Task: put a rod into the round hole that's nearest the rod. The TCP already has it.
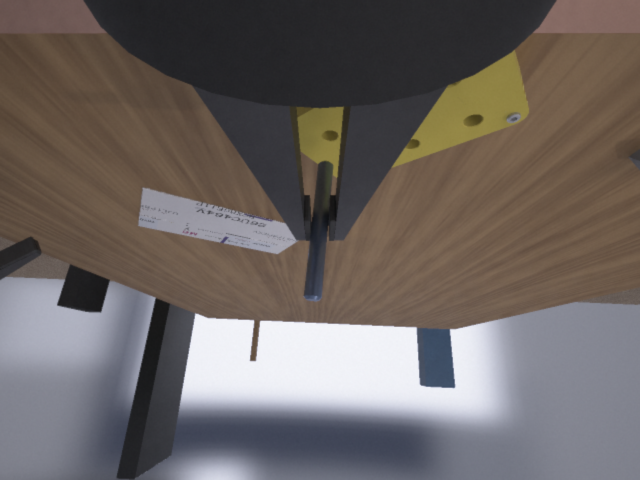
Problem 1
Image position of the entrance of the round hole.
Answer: (330, 136)
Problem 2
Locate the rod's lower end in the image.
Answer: (325, 163)
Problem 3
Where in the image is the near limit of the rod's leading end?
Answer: (326, 160)
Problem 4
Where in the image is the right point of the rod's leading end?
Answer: (331, 164)
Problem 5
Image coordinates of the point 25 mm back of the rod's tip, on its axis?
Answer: (320, 215)
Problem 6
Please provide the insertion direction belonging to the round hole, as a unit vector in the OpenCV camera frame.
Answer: [0.04, -0.94, 0.35]
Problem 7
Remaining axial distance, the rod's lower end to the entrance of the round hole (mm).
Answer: 13.0 mm
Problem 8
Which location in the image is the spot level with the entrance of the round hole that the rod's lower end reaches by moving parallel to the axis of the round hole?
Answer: (326, 139)
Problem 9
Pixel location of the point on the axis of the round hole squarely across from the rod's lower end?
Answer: (329, 161)
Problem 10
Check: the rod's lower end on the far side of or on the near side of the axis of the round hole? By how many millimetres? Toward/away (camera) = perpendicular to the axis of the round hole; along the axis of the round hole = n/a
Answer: 2.2 mm to the far side
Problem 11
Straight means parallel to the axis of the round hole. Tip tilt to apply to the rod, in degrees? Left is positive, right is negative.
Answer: +3°
